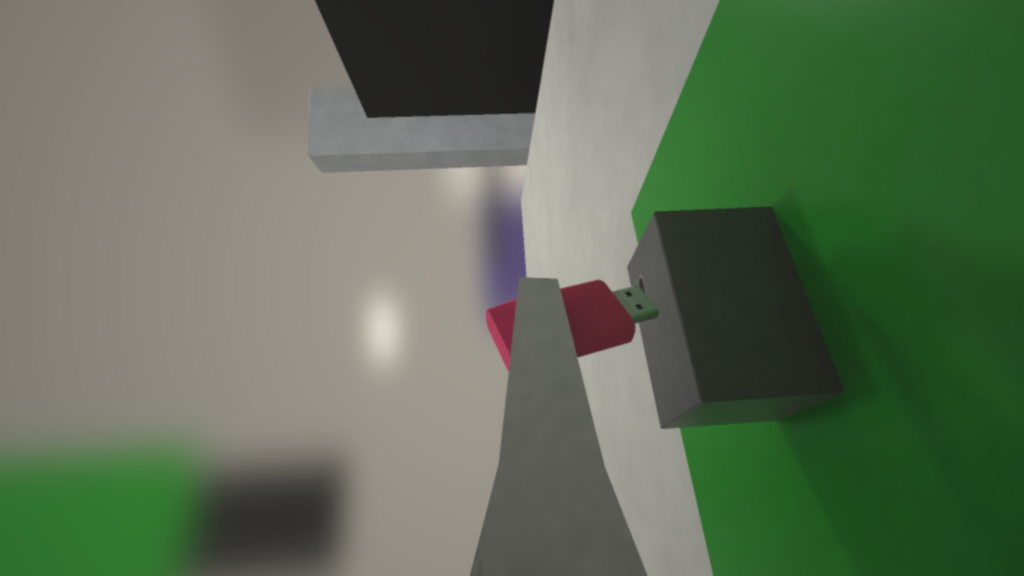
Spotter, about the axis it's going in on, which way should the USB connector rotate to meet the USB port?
Clockwise

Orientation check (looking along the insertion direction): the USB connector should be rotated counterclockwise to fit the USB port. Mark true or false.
False

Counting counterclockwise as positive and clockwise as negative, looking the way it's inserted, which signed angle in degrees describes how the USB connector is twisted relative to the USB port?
19.6°

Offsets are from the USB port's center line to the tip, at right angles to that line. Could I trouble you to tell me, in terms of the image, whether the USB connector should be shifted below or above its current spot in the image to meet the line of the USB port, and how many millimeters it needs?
Above, 1.2 mm

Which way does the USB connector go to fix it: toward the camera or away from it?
Away from the camera, 17.7 mm.

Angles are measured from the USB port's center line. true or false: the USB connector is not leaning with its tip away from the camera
false

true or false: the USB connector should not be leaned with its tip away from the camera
true

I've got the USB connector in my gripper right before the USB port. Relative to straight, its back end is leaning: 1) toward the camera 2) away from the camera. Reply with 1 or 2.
1

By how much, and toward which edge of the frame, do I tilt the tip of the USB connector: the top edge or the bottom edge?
9.8° toward the bottom edge
